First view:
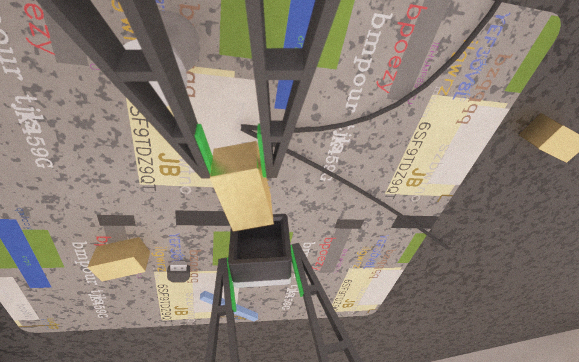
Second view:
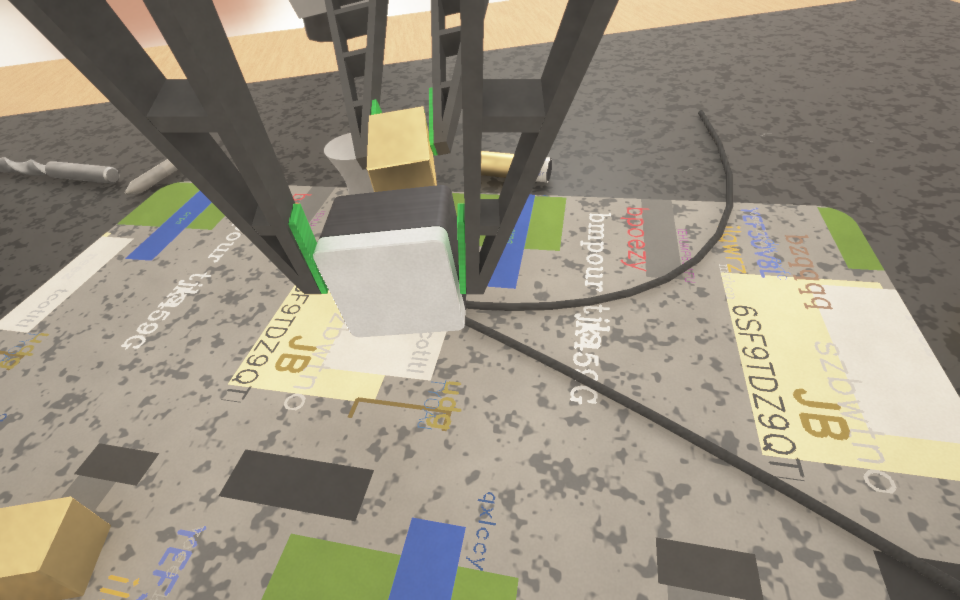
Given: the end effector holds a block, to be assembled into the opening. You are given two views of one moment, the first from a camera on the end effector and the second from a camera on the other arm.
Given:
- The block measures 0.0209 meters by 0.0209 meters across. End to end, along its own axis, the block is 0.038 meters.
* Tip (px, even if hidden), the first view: (252, 212)
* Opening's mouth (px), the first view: (259, 236)
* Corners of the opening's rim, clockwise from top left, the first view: (238, 221), (280, 218), (283, 254), (236, 257)
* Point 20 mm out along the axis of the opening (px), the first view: (257, 213)
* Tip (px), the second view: (405, 190)
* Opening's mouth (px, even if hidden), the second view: (404, 237)
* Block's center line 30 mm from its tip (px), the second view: (402, 145)
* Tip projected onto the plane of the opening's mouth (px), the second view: (395, 233)
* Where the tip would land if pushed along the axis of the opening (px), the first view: (255, 239)

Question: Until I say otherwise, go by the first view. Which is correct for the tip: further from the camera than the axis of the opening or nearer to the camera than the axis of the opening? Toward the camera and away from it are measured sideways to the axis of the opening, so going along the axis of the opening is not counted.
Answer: Nearer

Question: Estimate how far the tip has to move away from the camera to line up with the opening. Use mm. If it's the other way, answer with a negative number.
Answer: 1.5

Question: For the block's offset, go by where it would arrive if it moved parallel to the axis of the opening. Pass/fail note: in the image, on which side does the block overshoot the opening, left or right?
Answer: Left

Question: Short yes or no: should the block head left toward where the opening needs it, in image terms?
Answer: No

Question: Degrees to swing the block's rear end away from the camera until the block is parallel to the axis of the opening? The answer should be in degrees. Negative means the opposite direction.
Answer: 1

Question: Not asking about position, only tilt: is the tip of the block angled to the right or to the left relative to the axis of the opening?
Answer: Right

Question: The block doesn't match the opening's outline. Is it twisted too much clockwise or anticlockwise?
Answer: anticlockwise

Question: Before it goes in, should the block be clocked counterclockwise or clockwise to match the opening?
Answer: clockwise

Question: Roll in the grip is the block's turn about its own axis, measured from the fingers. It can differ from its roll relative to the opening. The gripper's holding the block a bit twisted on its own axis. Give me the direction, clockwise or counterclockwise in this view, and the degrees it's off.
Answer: Counterclockwise, 6°

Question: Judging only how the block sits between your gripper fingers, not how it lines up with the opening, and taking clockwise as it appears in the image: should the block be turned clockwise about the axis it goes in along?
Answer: Yes

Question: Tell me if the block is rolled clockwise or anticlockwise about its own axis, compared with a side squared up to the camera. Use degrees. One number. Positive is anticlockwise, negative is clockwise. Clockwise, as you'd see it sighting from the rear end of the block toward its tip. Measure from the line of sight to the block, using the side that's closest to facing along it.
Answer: -13
